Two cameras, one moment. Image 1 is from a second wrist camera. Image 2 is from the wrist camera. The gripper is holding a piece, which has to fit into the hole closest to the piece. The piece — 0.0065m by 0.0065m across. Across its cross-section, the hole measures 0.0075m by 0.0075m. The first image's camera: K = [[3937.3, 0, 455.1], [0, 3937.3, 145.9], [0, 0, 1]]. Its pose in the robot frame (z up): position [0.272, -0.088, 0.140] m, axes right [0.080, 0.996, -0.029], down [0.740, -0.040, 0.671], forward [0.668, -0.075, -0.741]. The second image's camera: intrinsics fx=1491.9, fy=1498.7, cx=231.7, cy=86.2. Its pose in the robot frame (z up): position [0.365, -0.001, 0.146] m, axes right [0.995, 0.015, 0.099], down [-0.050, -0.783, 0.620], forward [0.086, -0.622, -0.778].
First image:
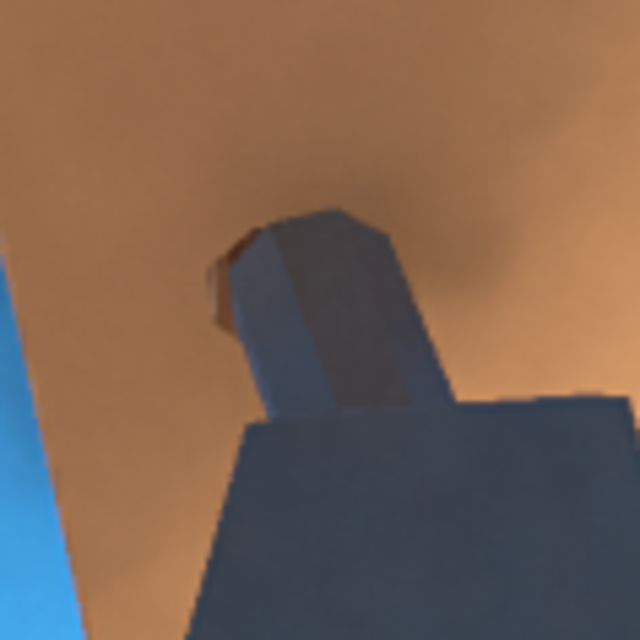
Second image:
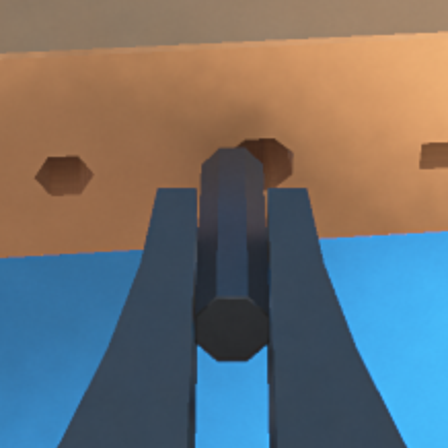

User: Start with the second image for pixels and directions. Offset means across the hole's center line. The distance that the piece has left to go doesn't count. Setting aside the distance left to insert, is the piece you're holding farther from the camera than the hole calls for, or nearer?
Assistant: Nearer
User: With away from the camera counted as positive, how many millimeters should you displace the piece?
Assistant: 1 mm
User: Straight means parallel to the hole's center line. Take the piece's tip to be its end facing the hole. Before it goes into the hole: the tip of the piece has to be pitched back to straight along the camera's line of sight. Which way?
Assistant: Toward the lens
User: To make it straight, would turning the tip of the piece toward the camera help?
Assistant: Yes
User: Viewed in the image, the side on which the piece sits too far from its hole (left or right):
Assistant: Left
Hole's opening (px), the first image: (302, 294)
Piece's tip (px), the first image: (310, 278)
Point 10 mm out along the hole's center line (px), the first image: (287, 478)
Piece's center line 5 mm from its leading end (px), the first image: (339, 354)
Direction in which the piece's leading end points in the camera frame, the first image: [-0.25, -0.55, 0.79]
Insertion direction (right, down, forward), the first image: [0.03, -0.67, 0.74]
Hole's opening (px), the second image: (258, 165)
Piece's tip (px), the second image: (232, 175)
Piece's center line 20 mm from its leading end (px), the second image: (232, 268)
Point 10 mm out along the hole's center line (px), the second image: (269, 231)
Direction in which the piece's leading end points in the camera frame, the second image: [0.00, -0.37, 0.93]
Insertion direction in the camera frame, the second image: [-0.10, -0.62, 0.78]
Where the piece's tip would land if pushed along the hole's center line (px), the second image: (230, 161)
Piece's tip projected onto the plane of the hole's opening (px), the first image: (313, 238)
